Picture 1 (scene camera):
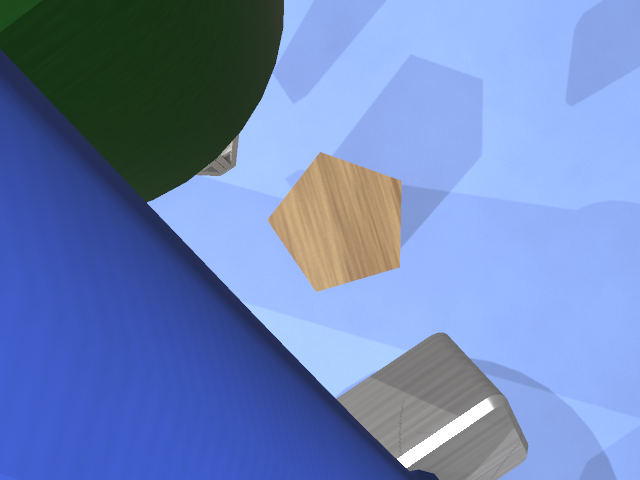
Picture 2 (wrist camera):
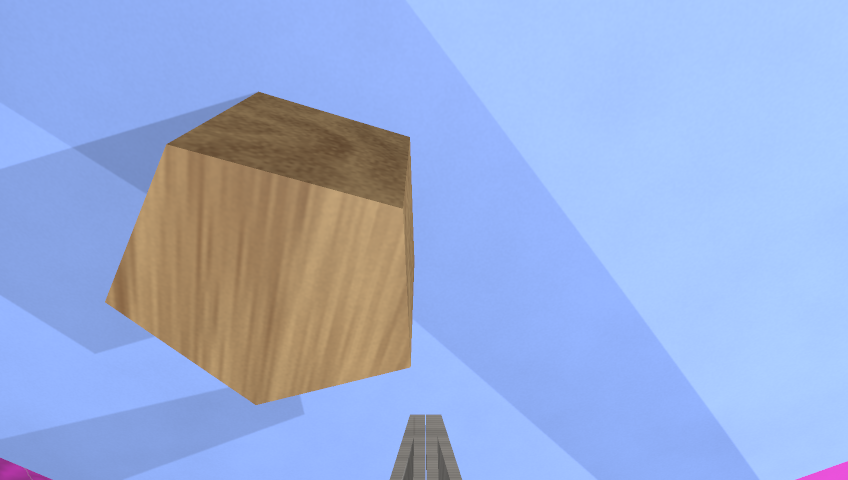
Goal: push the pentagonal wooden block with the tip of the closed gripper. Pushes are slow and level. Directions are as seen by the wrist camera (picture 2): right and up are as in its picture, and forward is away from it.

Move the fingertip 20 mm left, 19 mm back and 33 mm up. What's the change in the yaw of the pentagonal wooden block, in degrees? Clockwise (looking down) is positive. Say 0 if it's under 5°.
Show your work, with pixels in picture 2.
The push goes from (425, 436) to (328, 319).
In picture 2, it goes mostly up.
The center of mass is at (299, 244). Projected to the push's height, it's at (287, 267).
The push's line passes through the center of mass.
Pushing up, through the center of mass, slides it with almost no turn.
Answer: 0

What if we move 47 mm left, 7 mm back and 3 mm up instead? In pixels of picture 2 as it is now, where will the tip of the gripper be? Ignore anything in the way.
(219, 437)

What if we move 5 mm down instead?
(425, 457)
